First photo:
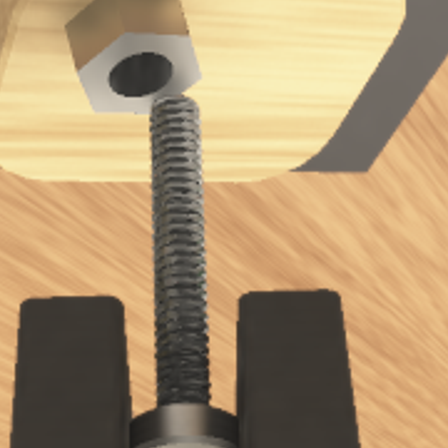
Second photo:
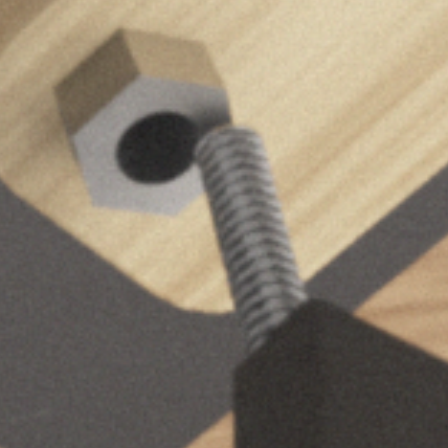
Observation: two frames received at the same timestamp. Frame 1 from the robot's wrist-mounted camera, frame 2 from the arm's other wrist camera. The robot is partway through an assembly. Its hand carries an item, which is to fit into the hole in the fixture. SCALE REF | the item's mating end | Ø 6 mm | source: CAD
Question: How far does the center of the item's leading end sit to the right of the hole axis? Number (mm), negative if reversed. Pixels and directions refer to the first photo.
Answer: 2.7
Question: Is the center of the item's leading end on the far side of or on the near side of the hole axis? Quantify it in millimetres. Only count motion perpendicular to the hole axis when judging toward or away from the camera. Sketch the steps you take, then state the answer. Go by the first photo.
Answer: The first photo: leading end at [174, 108], hole at [140, 75]
The second photo: leading end at [228, 146], hole at [158, 148]
Let g be the gap along the axis, d the offset away from the first photo's camera, and s the offset to the right in the first photo
s ≈ 2.7 mm
In the first photo it looks 4.6 mm out along the axis: 0.78 g + 0.63 d - 0.01 s = 4.6
In the second photo it looks 5.3 mm across the axis (right is positive): 0.75 d + 0.66 s = 5.3
Solving: g = 2.1 mm, d = 4.7 mm
=> Far side, 4.7 mm
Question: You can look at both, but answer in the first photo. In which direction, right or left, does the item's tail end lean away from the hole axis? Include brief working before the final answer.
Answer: Leading end at [174, 108]
30 mm back along its center line: [181, 340]
If it were straight, that would be at [238, 331]
The difference has a component of 57.1 px left
At about 9.45 px/mm, that's 57.1 / 9.45 = 6.0 mm
Its tail end leans asin(6.0 / 30) = 12° that way, so its leading end points right
=> Left
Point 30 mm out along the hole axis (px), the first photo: [202, 301]
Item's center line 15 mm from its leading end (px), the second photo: [266, 288]
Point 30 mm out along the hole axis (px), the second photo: [268, 393]
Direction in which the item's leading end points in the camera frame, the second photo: [-0.23, -0.85, 0.48]
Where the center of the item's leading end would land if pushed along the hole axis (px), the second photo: [221, 131]
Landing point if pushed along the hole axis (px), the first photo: [170, 94]
